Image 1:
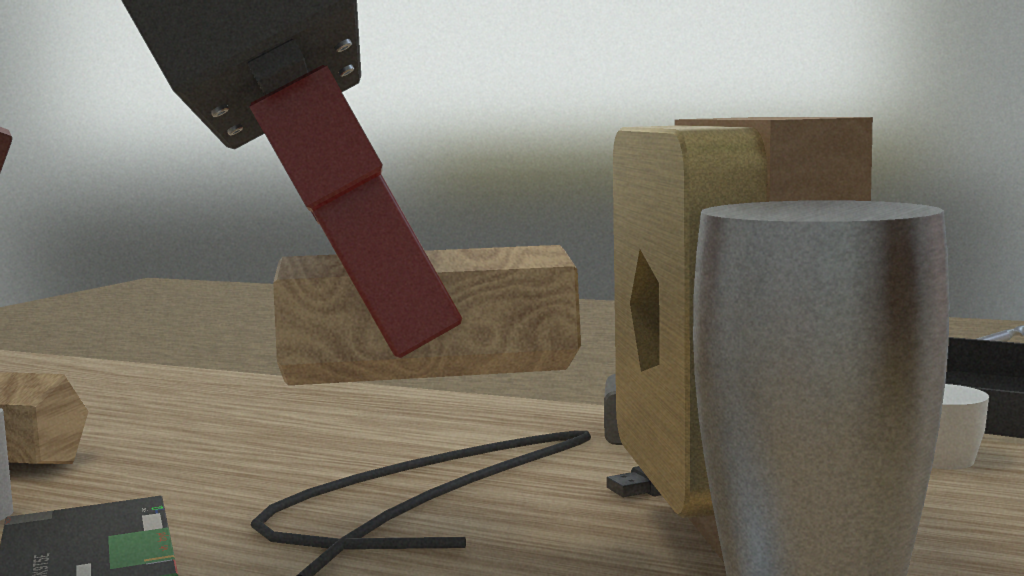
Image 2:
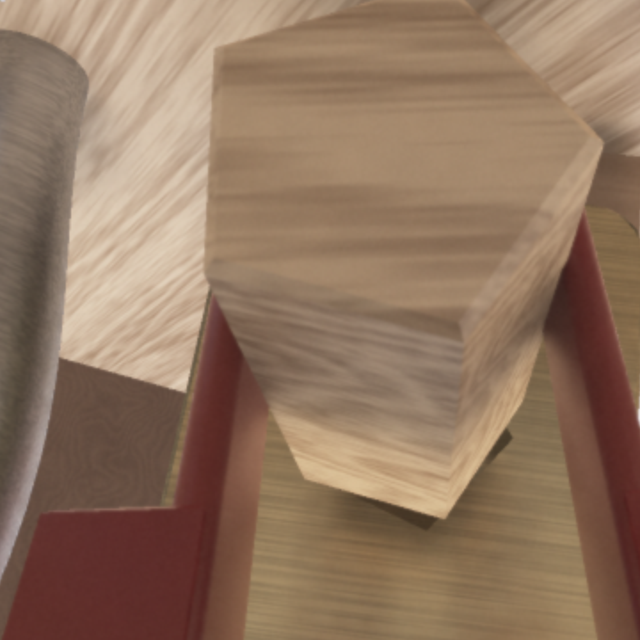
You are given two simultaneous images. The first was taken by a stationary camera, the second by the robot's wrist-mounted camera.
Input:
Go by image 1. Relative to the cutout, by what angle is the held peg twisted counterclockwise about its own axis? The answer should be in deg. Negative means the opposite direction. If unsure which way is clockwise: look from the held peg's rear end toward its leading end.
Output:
9
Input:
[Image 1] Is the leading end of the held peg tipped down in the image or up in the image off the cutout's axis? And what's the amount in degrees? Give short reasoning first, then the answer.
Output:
Leading end at (570, 307)
50 mm back along its center line: (404, 315)
If it were straight, that would be at (404, 315)
The difference has a component of 0.0 px down in the image
At about 3.37 px/mm, that's 0.0 / 3.37 = 0.0 mm
Its rear end leans asin(0.0 / 50) = 0° that way
Final answer: 0°
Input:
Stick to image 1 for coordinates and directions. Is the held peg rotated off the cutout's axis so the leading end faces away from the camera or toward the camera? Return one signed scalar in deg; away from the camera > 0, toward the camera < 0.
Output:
0
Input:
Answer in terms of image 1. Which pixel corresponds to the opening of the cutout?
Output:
(645, 314)
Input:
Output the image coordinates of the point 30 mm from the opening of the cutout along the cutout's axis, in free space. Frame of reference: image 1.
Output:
(548, 319)
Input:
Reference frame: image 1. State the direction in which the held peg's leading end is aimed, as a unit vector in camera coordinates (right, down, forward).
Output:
[0.99, -0.05, 0.12]
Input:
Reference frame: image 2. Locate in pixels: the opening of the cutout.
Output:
(406, 424)
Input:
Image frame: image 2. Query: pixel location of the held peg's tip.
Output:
(402, 407)
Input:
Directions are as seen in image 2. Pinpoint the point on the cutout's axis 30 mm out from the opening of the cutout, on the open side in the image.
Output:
(404, 376)
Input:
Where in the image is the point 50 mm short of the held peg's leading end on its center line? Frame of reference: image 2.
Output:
(395, 294)
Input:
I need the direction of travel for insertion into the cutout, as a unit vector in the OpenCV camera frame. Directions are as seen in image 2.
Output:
[0.01, 0.38, 0.93]
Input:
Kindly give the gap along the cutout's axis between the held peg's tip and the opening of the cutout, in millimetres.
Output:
23.2 mm
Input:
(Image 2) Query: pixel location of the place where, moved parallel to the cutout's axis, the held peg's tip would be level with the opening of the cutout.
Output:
(404, 441)
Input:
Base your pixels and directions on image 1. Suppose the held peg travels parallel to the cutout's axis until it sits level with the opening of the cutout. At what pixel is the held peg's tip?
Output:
(645, 303)
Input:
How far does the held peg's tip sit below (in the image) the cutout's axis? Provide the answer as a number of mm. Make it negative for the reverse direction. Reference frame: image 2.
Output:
3.3
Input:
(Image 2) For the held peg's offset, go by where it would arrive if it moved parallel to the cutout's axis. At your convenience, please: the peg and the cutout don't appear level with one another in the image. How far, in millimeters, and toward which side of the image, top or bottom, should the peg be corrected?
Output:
Toward the top, 3.3 mm
